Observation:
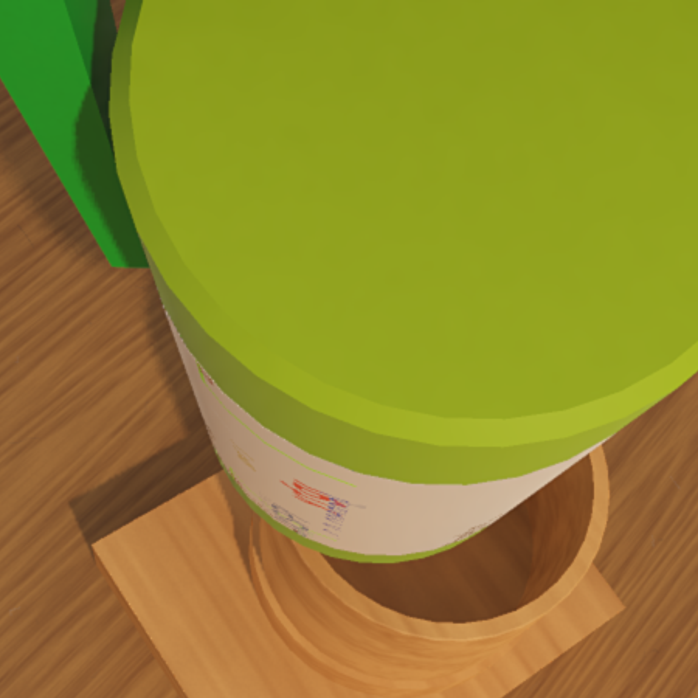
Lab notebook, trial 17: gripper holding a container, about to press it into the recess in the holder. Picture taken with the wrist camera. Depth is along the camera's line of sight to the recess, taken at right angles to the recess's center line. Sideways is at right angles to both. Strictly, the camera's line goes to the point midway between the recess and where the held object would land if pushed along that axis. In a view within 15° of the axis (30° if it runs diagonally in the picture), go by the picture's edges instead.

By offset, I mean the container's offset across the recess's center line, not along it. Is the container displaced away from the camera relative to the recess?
No
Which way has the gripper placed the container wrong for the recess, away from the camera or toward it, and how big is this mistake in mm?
Toward the camera, 13.0 mm.
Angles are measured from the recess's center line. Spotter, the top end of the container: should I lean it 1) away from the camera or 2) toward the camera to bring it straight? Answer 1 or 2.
1
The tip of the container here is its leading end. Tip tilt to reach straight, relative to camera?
12° toward the camera.
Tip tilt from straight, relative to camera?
12° away from the camera.
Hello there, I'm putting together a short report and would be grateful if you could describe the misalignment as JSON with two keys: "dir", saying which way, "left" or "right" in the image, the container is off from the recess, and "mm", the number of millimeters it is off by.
{"dir": "left", "mm": 19.8}
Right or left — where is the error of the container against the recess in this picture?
Left
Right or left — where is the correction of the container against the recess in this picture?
Right
